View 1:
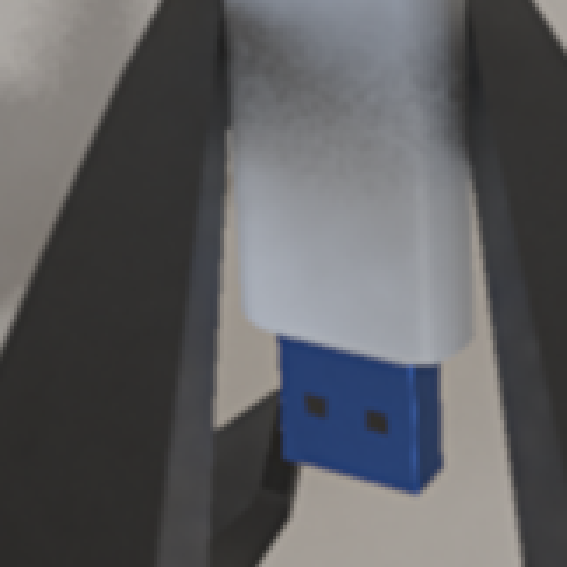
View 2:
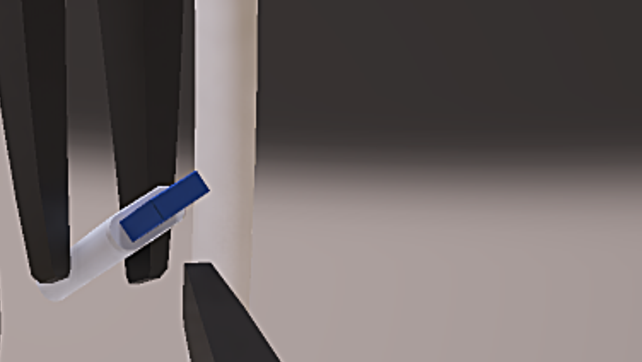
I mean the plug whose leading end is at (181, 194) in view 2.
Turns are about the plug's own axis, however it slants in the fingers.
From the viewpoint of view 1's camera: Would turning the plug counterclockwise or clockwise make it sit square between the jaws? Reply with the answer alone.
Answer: counterclockwise
